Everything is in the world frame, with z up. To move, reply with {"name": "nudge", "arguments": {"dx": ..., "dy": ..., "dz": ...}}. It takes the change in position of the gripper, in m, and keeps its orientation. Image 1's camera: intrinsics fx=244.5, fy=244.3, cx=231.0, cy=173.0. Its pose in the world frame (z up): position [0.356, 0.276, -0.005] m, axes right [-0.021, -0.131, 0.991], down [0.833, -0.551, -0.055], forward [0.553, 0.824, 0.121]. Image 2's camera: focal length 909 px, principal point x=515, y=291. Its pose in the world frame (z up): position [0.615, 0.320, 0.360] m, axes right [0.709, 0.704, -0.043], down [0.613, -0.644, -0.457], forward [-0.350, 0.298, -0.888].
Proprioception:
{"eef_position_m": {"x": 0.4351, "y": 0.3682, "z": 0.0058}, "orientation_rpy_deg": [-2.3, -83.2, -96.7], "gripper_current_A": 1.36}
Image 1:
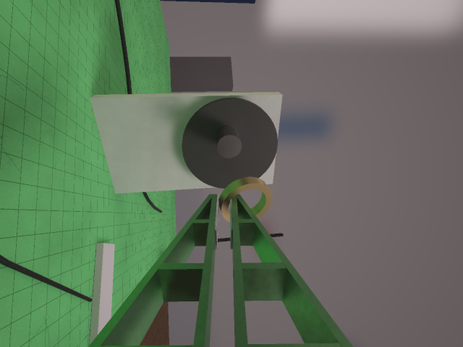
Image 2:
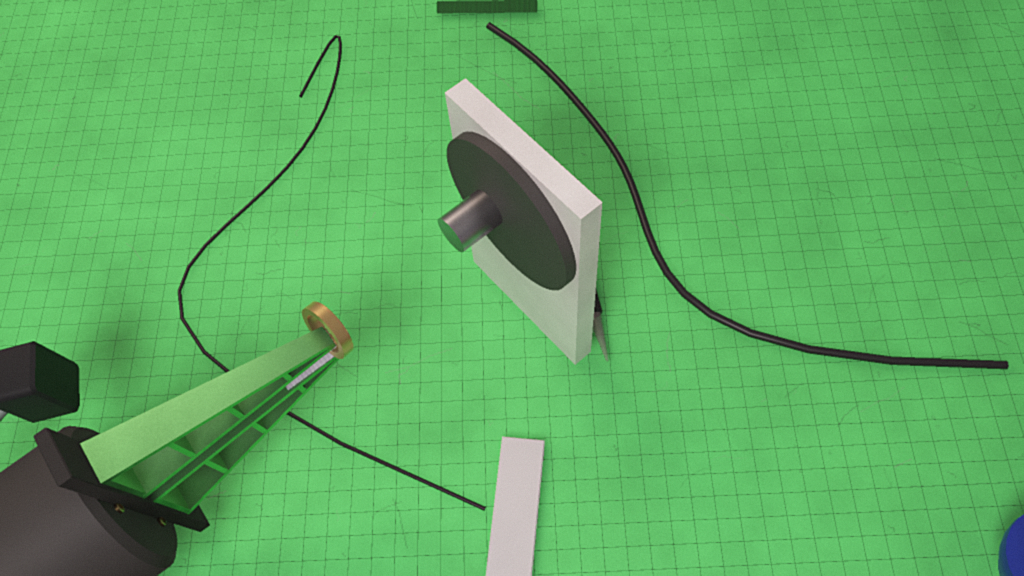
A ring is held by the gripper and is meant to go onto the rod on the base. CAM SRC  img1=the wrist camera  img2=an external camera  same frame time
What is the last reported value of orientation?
[-2.3, -83.2, -96.7]
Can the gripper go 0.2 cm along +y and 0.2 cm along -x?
{"name": "nudge", "arguments": {"dx": -0.0020, "dy": 0.0020, "dz": 0.0000}}
